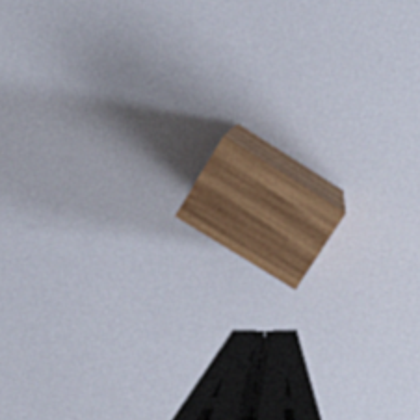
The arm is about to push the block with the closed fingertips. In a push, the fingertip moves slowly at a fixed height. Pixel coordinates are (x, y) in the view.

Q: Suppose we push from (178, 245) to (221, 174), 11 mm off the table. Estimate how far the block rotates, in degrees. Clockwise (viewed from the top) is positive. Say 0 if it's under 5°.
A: 36
